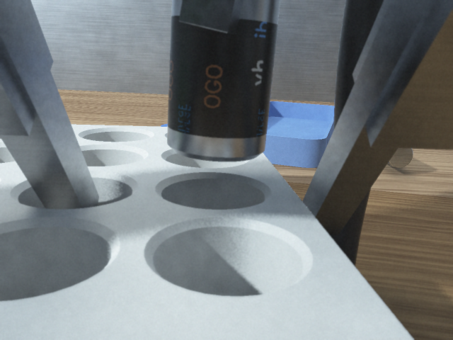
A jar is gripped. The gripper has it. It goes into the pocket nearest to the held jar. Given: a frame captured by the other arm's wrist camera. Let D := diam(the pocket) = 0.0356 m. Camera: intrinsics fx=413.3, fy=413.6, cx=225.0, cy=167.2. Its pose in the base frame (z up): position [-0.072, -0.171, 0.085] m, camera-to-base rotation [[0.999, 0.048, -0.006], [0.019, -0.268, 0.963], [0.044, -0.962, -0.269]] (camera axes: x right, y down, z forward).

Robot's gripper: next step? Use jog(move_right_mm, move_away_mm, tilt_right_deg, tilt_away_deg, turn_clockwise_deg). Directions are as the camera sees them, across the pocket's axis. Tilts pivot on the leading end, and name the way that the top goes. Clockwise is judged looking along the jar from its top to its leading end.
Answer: jog(-0.2, -7.3, -2, 0, 0)
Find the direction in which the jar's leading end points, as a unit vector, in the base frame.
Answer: [-0.03, 0.00, -1.00]
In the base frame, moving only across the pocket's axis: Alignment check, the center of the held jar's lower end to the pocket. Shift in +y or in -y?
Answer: -y
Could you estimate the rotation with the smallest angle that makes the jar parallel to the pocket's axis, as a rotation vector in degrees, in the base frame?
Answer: [0, -2, 0]
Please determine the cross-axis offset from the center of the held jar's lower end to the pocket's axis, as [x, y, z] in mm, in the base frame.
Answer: [0.0, -7.3, 0.0]
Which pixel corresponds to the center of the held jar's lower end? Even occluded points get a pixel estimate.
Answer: (215, 150)
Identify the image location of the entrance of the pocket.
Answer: (213, 188)
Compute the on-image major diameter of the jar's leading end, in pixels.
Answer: 86 px
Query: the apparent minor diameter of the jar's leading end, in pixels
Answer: 20 px
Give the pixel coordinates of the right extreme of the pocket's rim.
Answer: (265, 190)
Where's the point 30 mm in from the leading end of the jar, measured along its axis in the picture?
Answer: (221, 62)
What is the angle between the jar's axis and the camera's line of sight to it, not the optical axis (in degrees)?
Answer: 76.4°
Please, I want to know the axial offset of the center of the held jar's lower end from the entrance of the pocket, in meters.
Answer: 0.0117 m
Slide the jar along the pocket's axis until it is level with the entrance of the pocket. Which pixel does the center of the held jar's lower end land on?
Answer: (214, 181)
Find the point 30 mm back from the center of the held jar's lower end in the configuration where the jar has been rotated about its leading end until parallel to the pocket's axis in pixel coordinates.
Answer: (219, 62)
